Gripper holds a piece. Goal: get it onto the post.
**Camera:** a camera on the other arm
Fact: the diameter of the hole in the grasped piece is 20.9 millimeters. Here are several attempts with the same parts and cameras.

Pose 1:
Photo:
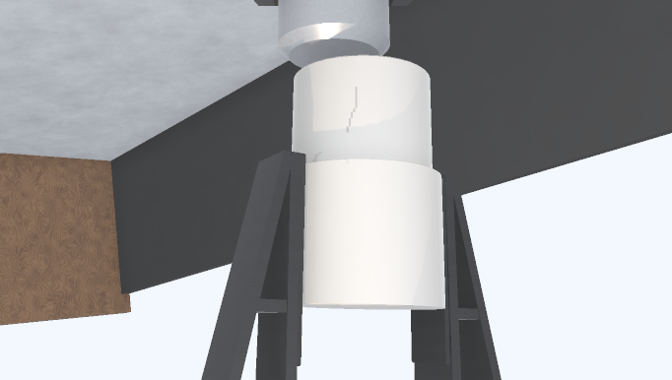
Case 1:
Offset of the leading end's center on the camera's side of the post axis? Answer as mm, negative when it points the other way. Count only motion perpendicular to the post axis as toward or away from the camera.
-1.2
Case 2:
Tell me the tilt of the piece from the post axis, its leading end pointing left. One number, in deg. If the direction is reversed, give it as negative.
-1
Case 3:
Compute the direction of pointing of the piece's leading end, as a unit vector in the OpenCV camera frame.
[0.02, -0.97, 0.26]

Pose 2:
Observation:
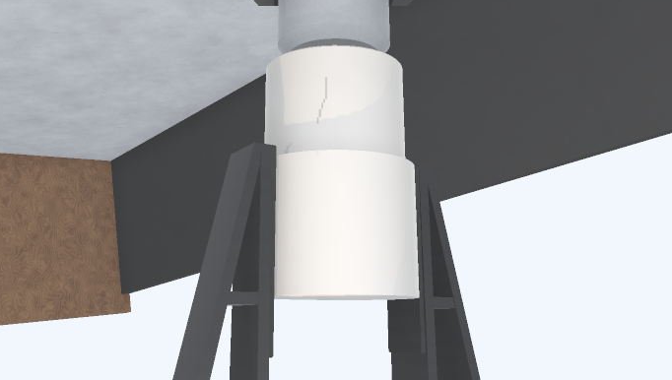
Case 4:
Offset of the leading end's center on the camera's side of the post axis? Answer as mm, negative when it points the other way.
0.0
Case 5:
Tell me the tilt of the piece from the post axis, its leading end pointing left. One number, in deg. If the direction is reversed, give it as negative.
0
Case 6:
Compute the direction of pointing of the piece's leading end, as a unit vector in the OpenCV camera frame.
[0.01, -0.97, 0.25]

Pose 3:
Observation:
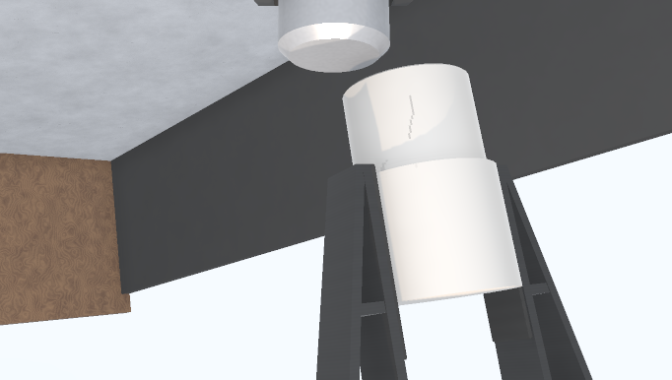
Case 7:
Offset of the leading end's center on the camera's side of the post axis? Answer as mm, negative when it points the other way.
-10.9
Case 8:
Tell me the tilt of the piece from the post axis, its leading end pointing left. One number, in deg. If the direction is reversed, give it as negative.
8
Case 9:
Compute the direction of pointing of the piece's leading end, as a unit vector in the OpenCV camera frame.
[-0.13, -0.95, 0.27]

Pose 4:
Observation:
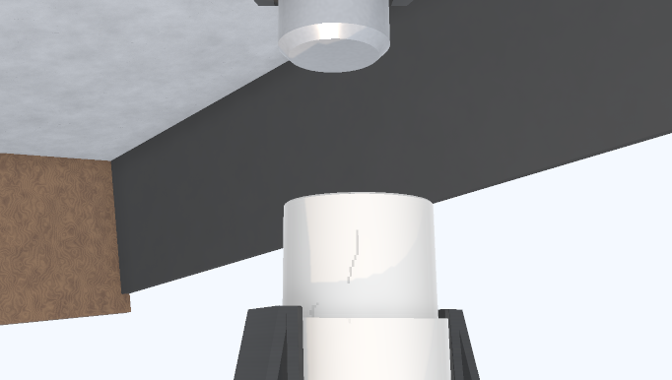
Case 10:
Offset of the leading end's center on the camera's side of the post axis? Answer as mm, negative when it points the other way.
4.1
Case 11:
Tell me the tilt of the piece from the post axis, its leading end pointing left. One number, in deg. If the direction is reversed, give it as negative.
0
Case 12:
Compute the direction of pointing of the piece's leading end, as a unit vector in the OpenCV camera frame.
[0.01, -0.97, 0.25]

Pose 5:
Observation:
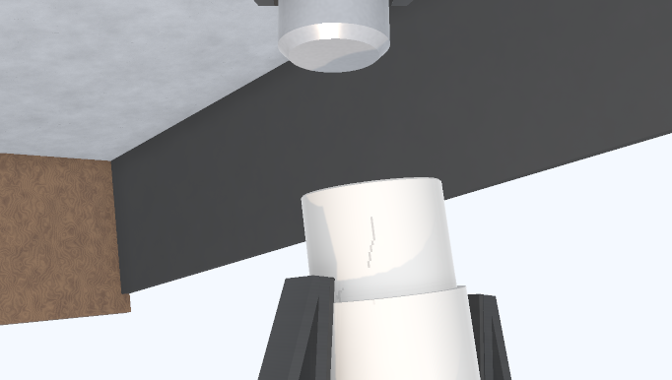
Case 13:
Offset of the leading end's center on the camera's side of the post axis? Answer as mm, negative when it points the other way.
-2.1
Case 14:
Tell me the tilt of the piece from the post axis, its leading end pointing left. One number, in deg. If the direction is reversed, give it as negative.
6
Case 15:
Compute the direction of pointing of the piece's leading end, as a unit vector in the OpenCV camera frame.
[-0.11, -0.98, 0.18]

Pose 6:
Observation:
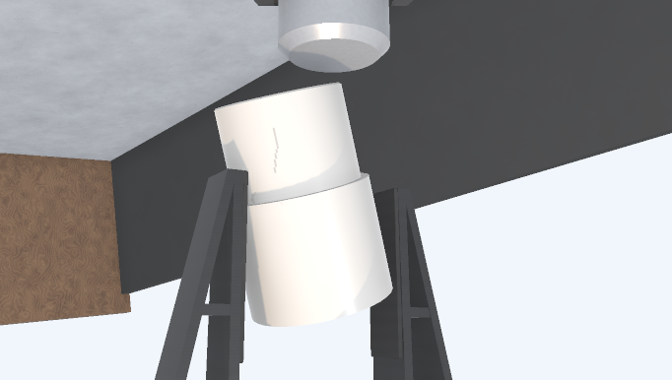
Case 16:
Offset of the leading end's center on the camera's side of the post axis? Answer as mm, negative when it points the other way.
-6.9
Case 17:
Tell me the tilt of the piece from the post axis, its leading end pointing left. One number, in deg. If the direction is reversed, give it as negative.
12
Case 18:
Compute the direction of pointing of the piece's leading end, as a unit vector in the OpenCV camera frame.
[-0.21, -0.98, -0.04]

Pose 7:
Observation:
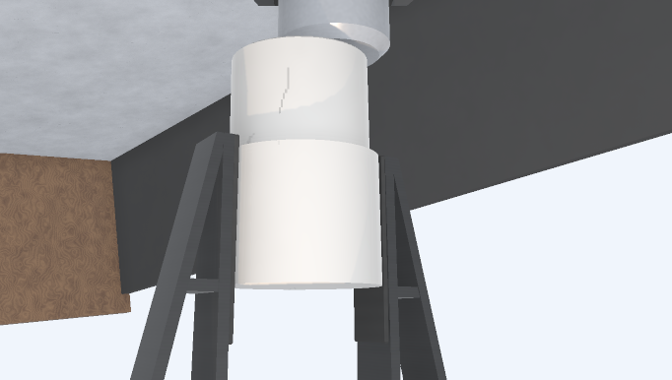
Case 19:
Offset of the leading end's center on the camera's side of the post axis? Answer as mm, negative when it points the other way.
-0.2
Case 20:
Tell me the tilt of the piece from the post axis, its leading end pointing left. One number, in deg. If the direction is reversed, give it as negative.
0
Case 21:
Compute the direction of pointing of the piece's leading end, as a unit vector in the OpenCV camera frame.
[0.00, -0.97, 0.25]

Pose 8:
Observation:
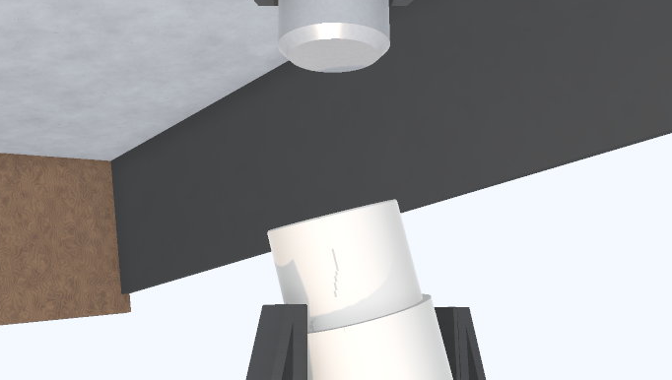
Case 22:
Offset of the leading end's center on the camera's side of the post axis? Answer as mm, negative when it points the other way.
-8.7
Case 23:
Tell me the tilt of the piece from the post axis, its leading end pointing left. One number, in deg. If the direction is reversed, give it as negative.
14
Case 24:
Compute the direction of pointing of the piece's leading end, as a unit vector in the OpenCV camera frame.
[-0.24, -0.96, 0.13]
